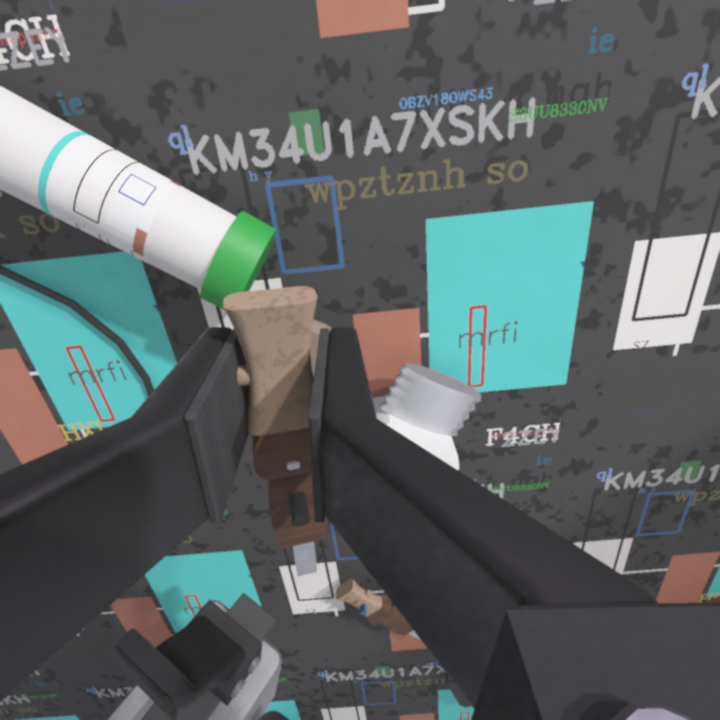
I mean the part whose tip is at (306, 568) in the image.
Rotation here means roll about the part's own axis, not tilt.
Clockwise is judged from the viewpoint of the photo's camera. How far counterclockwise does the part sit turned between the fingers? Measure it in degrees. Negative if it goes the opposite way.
13
